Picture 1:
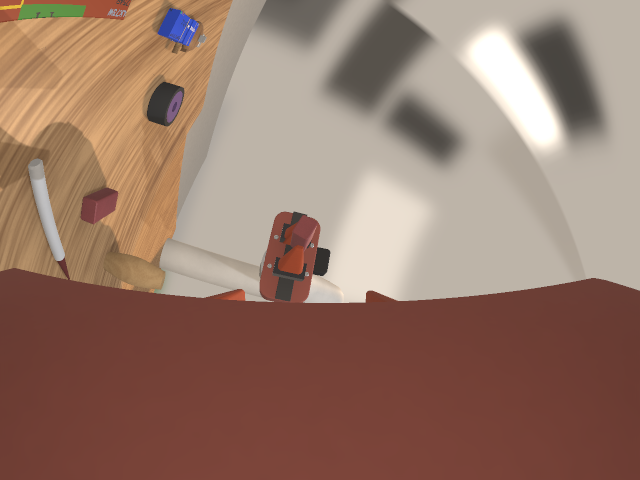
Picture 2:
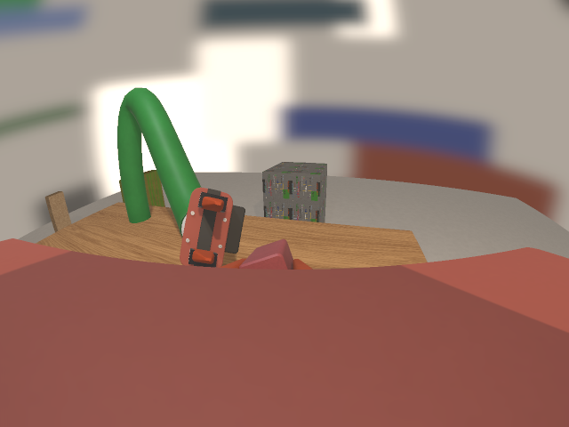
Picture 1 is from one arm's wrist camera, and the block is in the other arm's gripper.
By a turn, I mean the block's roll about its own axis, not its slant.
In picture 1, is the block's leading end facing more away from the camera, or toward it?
Toward

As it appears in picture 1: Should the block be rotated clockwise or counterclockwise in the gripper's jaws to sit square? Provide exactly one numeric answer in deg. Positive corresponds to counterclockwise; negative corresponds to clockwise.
19

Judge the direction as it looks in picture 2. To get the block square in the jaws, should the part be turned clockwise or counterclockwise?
Clockwise
